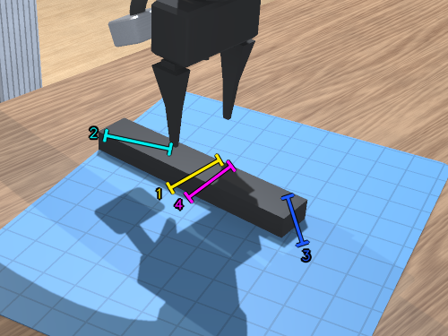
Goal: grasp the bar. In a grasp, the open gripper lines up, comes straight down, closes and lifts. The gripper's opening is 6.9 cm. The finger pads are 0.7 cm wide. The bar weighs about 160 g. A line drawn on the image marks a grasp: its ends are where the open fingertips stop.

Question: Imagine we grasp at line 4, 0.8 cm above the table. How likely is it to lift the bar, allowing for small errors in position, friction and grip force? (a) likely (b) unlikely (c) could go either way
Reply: a
